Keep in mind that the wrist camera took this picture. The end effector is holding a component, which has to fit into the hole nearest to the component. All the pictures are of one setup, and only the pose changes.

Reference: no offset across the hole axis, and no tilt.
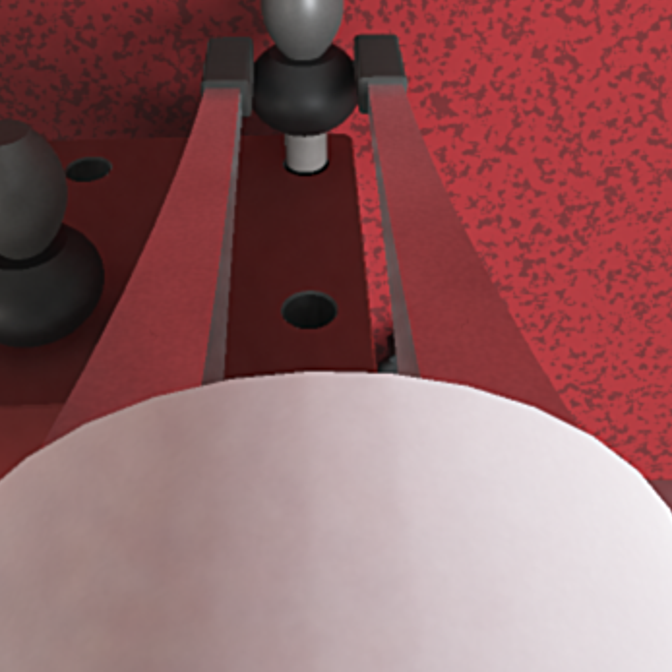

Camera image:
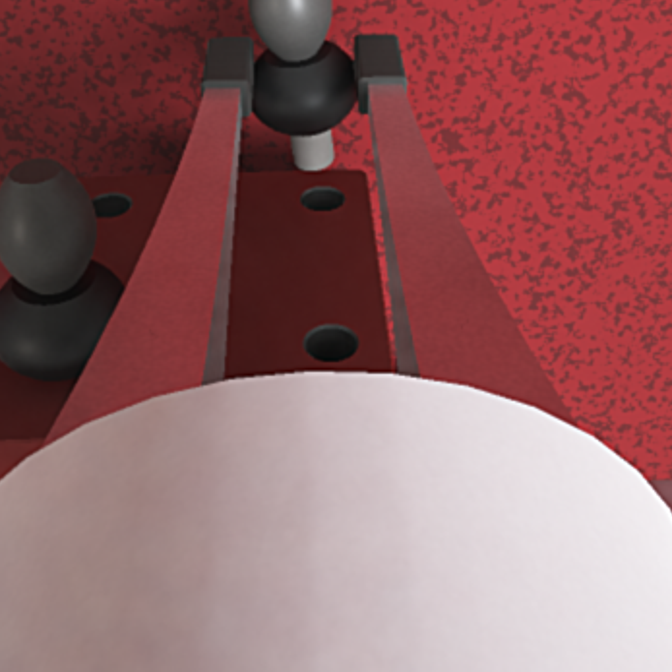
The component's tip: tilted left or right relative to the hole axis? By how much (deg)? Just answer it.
right, 6 degrees

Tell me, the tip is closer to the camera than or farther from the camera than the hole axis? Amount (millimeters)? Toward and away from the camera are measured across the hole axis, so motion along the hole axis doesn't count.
farther, 0.2 mm
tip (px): [314, 159]
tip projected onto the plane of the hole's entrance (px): [315, 198]

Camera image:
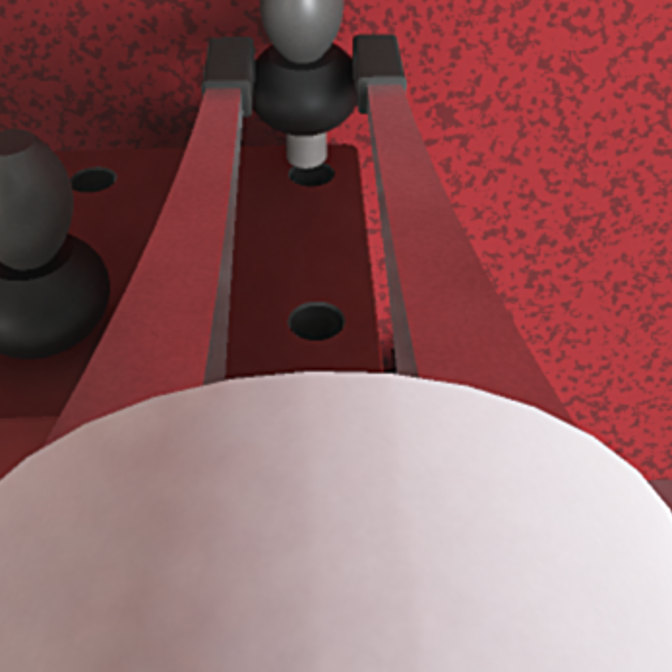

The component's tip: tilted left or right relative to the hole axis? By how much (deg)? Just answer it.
0 degrees

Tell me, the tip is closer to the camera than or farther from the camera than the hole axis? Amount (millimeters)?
farther, 3.8 mm
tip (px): [306, 156]
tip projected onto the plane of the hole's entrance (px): [306, 163]

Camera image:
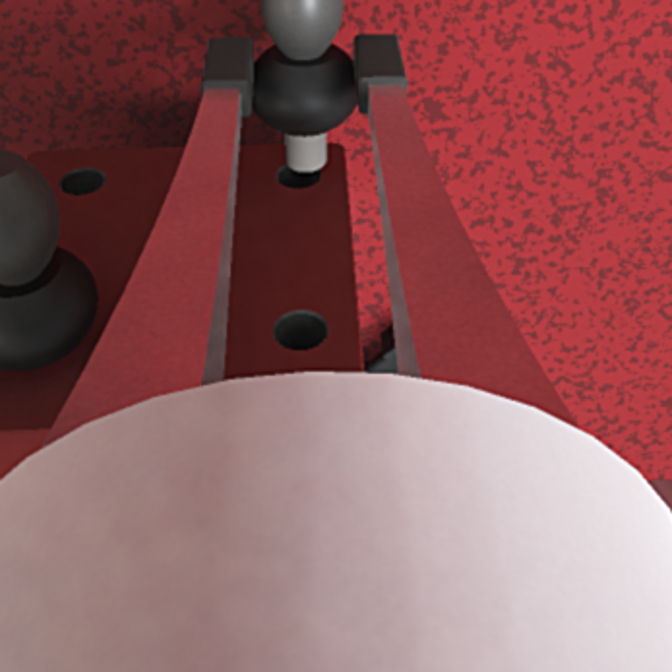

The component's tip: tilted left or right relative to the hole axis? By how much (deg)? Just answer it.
0 degrees

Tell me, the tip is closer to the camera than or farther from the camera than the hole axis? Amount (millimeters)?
closer, 0.2 mm
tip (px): [306, 161]
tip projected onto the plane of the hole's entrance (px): [306, 175]
